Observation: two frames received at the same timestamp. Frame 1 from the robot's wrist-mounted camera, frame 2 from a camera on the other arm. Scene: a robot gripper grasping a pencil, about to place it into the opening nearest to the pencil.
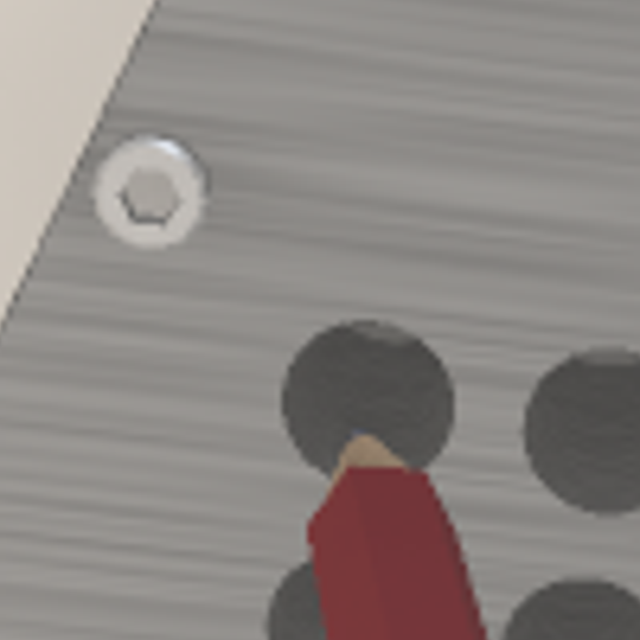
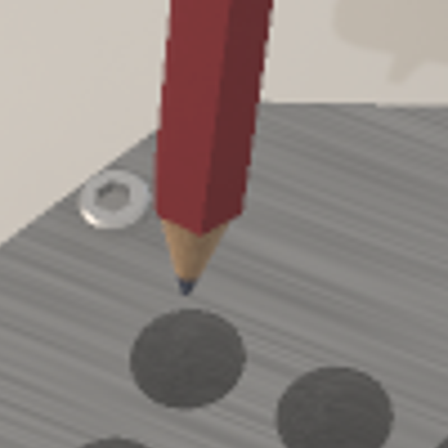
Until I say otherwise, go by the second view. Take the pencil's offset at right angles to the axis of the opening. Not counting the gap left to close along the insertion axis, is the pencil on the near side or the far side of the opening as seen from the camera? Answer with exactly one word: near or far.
far
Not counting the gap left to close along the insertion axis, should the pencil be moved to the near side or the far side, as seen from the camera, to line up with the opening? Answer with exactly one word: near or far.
near
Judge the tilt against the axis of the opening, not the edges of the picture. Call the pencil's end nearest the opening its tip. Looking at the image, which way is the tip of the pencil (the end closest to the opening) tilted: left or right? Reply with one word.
left
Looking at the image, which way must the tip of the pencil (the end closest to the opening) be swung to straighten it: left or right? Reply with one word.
right
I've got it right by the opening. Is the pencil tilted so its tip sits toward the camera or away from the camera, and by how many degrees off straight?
Tip away from the camera, 3°
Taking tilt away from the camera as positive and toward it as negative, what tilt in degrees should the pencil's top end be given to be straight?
+3°
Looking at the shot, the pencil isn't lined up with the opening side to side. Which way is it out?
Right
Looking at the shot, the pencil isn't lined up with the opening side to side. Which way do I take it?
Left
